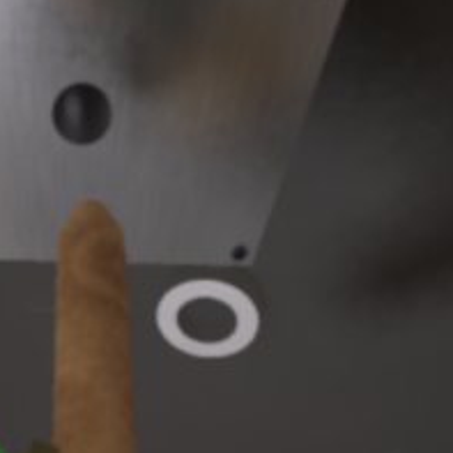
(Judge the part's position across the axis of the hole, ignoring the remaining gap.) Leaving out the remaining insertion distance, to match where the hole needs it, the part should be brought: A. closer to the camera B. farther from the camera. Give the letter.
B

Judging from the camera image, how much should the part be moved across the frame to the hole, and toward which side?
1.8 mm toward the left

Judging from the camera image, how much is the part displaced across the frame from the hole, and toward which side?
1.8 mm toward the right
